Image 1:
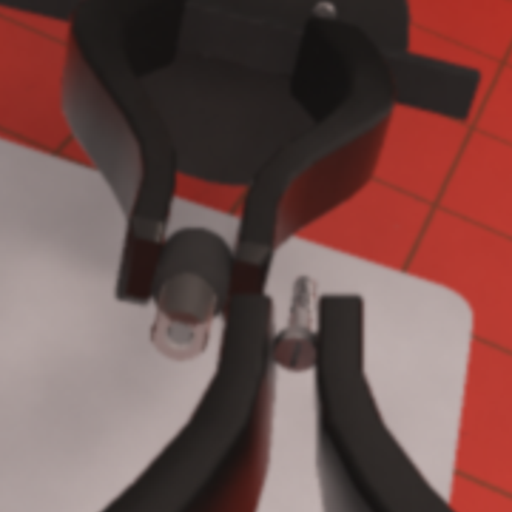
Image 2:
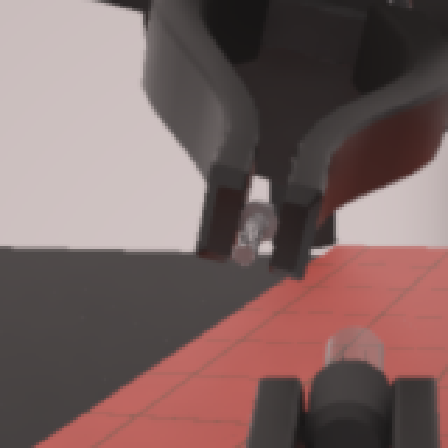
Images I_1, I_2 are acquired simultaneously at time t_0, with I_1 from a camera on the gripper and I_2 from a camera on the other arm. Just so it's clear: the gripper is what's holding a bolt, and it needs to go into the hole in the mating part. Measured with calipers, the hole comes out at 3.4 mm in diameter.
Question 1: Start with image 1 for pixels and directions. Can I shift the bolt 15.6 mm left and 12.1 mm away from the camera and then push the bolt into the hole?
No. Tilt the bolt's rear end 4° towards the camera, pivoting on its leading end. Then make that move, and guide it straight in.
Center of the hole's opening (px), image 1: (179, 336)
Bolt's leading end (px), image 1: (305, 284)
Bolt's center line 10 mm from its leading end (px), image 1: (299, 327)
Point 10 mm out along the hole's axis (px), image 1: (170, 376)
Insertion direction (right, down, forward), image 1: [0.01, -0.55, 0.84]
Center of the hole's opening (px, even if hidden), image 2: (355, 352)
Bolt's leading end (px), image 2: (243, 255)
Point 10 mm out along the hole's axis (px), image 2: (358, 319)
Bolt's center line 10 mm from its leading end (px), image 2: (254, 231)
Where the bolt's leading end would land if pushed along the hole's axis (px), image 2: (241, 262)
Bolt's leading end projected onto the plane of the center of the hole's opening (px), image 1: (306, 276)

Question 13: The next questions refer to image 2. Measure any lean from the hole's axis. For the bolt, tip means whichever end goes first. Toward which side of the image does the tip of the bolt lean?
Left

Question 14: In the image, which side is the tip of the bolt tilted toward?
Left
